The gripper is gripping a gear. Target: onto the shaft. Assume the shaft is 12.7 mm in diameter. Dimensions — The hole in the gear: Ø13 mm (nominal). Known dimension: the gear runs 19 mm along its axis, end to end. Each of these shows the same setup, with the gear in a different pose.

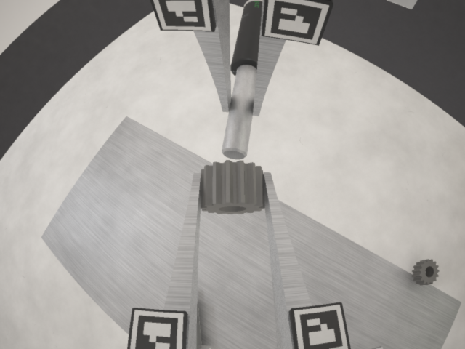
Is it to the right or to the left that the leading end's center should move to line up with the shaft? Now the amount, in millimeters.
0.4 mm left
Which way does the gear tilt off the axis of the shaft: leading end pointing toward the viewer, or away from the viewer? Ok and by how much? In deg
1° away

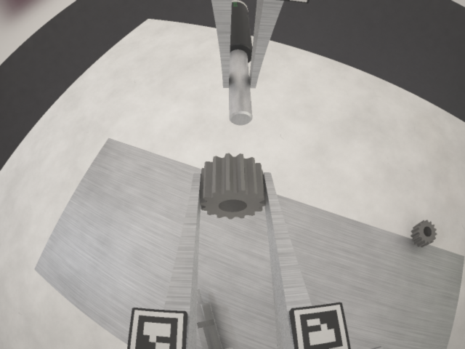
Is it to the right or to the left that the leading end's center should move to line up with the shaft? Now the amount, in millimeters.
5.4 mm right
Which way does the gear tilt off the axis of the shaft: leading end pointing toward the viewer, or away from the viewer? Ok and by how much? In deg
8° away

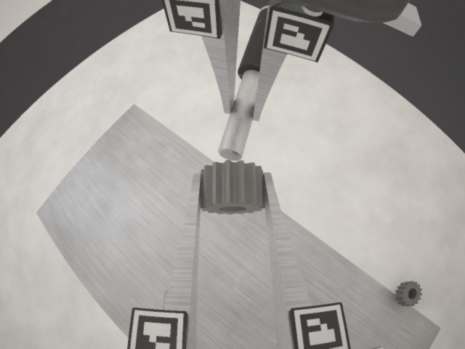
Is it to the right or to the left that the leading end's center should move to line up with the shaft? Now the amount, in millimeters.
3.4 mm left
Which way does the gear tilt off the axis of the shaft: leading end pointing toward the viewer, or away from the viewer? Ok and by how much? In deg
2° away

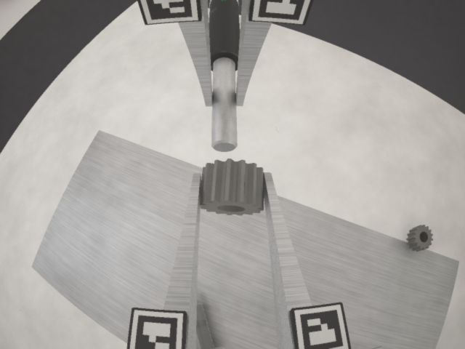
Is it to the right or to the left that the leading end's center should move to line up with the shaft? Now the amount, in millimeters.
4.2 mm left
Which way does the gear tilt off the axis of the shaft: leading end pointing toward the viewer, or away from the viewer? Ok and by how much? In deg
2° away

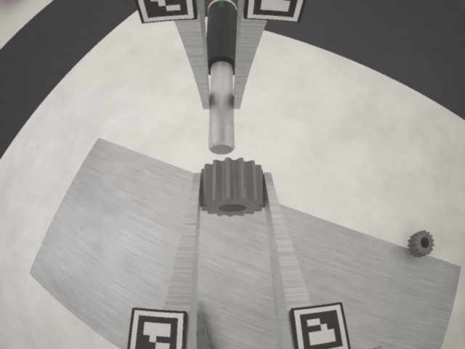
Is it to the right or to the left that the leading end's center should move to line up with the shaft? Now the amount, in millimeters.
4.9 mm left
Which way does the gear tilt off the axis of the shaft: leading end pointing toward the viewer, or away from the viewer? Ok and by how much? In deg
3° away

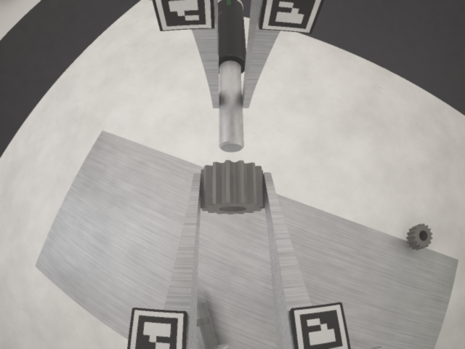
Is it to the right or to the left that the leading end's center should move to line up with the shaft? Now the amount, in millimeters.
0.0 mm
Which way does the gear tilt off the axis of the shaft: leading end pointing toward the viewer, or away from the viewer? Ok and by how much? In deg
0°

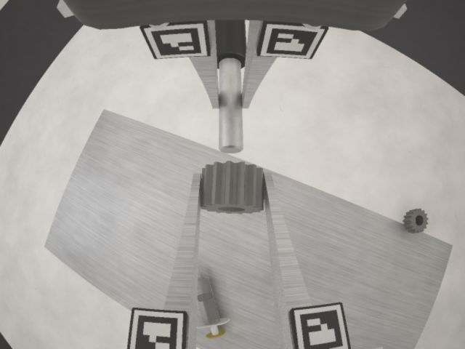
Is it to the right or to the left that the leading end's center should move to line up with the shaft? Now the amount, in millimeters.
0.8 mm left
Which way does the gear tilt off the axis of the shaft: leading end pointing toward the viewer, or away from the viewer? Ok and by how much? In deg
6° away
